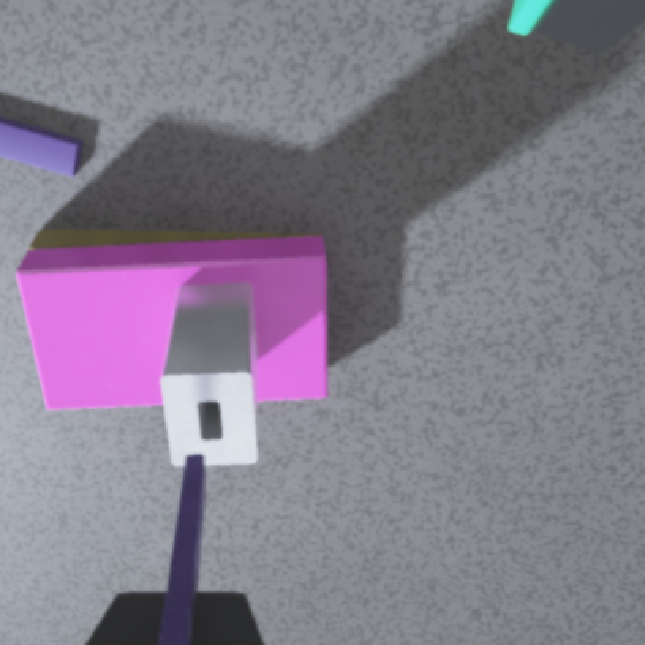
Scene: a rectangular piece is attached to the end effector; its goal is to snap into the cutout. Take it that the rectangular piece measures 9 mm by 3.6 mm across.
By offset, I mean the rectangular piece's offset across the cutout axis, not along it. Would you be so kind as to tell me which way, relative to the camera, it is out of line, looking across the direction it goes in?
Away from the camera
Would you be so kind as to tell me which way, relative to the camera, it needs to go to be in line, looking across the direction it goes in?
Toward the camera
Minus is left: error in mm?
-1.8 mm
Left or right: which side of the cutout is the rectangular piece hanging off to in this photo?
left
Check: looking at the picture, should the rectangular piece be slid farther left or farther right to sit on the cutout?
Farther right
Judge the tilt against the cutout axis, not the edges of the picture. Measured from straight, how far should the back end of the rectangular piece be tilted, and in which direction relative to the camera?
15°, away from the camera
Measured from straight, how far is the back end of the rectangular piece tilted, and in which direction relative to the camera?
15°, toward the camera
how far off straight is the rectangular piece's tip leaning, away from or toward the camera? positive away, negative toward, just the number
+15°
